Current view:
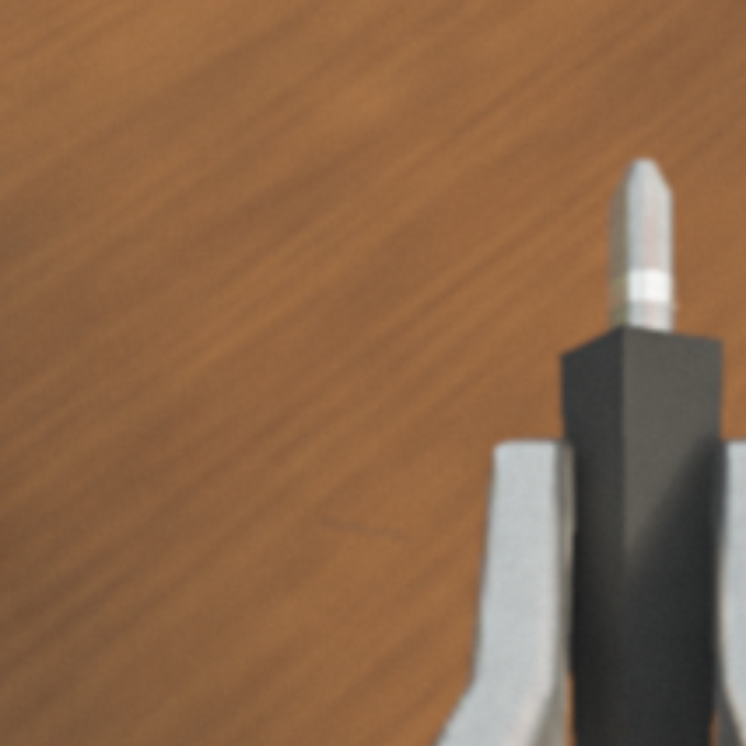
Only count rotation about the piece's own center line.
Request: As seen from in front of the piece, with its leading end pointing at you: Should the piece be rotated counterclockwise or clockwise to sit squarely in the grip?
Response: clockwise
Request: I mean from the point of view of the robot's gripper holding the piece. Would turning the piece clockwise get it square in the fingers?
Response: no
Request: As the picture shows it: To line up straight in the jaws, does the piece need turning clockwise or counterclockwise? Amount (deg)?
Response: 31 degrees counterclockwise
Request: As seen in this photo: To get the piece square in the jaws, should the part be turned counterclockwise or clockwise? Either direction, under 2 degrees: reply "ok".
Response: counterclockwise
